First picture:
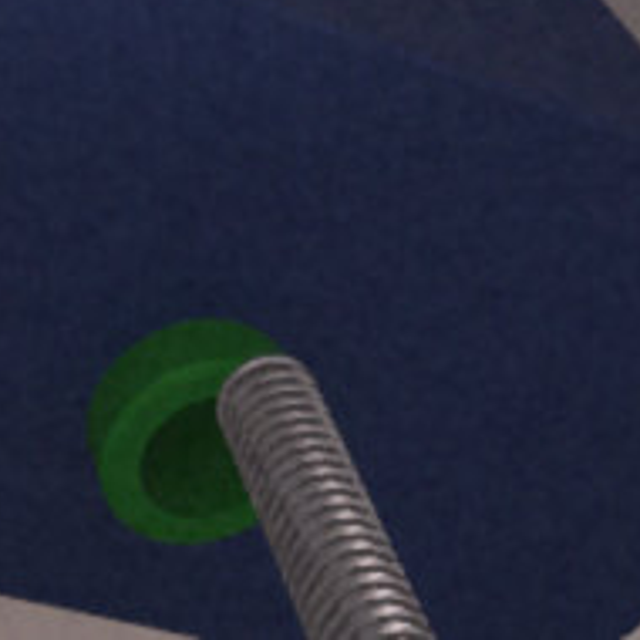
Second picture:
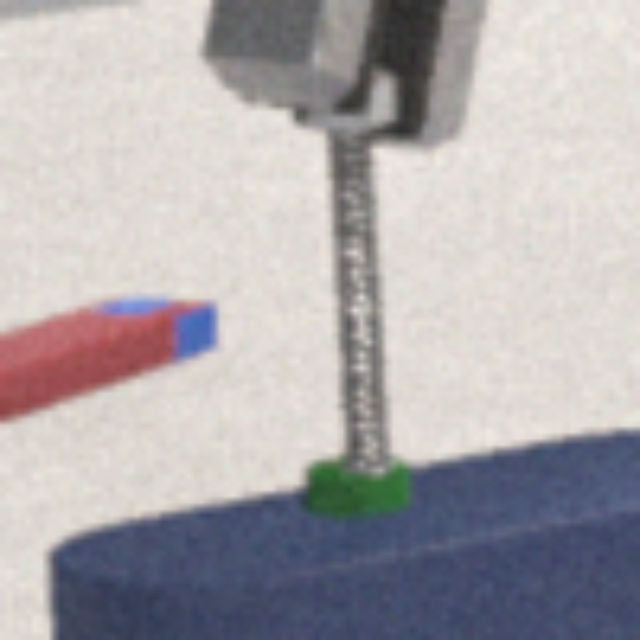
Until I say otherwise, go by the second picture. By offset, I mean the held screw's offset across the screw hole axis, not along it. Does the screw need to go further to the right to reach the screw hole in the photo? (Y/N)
N

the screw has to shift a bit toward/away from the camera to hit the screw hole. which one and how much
away, 3 mm
